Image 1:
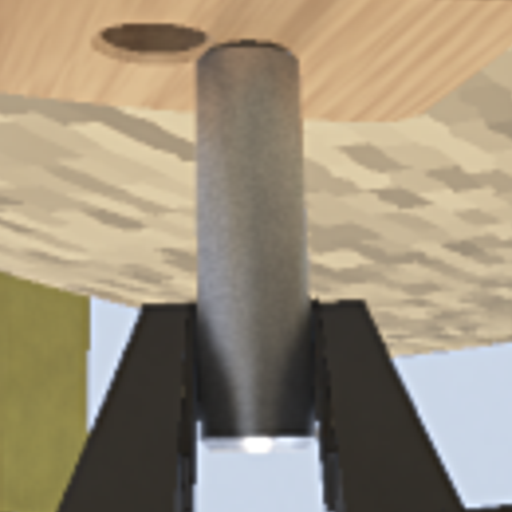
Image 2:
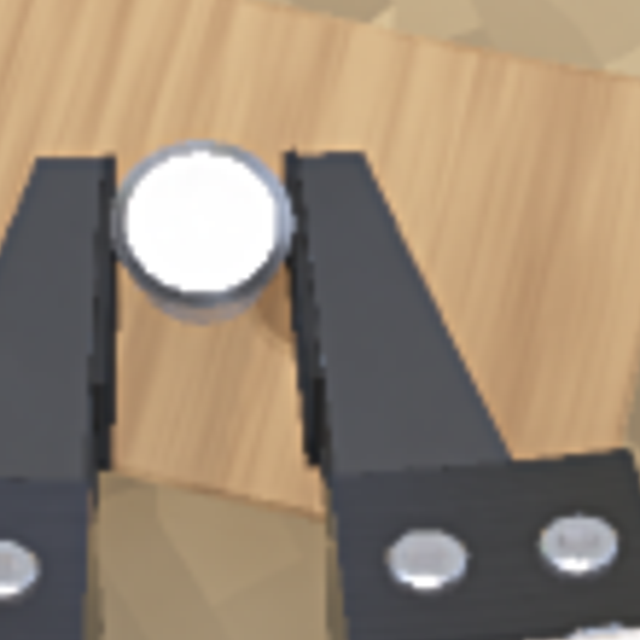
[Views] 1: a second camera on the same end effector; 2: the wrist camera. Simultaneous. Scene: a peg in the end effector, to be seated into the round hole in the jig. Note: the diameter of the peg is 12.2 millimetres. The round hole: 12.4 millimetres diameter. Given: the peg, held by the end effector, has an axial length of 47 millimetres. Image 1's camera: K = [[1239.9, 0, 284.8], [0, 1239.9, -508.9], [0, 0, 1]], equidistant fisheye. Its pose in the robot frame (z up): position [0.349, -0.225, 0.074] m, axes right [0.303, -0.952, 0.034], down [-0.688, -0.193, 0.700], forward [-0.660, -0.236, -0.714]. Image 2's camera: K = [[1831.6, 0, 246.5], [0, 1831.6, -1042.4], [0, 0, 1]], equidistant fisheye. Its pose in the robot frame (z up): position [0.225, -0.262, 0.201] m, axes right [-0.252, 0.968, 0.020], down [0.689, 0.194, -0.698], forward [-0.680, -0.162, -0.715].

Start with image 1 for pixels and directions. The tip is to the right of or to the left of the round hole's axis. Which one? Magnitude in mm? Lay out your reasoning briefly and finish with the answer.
Tip at [247, 53], round hole at [153, 44]
Gap along the axis ≈ 0.1 mm
Pushed straight in, it lands at [247, 52]
Its miss has a component of 93.2 px right
Scale that way ≈ 8.65 px/mm
Offset = 93.2 / 8.65 = 10.8 mm
So: 10.8 mm right
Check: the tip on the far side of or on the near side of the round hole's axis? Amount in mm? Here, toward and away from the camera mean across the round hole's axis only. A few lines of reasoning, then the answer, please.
Tip at [247, 53], round hole at [153, 44]
Gap along the axis ≈ 0.1 mm
Pushed straight in, it lands at [247, 52]
Its miss has a component of 7.1 px to the far side
Scale that way ≈ 2.84 px/mm
Offset = 7.1 / 2.84 = 2.5 mm
So: 2.5 mm to the far side
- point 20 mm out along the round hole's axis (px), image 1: [151, 210]
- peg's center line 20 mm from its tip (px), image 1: [251, 216]
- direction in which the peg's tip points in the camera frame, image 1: [-0.03, -0.70, 0.71]
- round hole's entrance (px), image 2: [323, 288]
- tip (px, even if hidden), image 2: [202, 262]
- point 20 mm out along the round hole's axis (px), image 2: [338, 277]
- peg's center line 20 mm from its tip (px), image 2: [202, 248]
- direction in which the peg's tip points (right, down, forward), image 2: [-0.02, 0.70, 0.72]
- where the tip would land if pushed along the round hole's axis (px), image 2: [202, 262]
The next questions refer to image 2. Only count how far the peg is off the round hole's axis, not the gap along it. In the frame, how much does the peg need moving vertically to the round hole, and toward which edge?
2.6 mm, toward the bottom edge
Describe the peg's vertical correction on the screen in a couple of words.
Move it down
